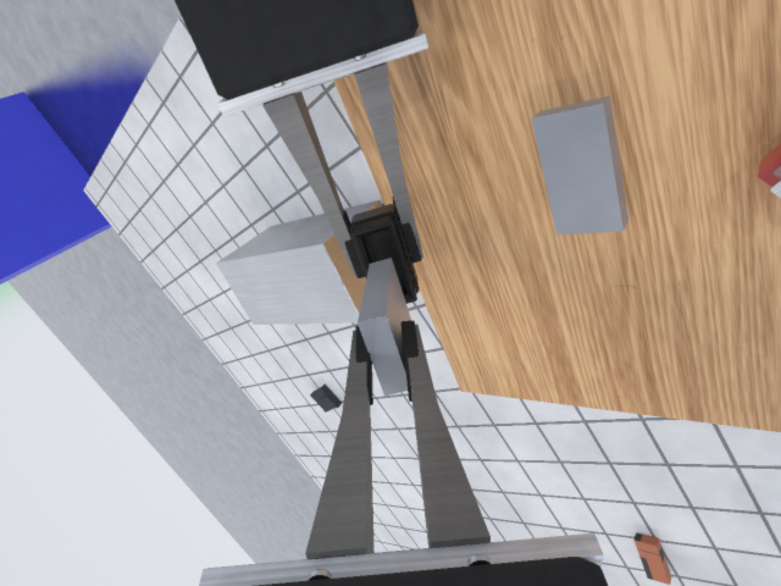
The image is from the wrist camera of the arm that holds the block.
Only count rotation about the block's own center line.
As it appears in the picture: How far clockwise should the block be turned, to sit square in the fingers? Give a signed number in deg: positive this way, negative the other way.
12

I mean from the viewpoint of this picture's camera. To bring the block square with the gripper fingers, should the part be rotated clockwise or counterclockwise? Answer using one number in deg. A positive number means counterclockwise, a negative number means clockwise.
-12

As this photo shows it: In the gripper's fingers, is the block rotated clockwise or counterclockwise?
counterclockwise

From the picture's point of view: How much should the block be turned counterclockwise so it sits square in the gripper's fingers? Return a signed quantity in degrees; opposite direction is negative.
-12
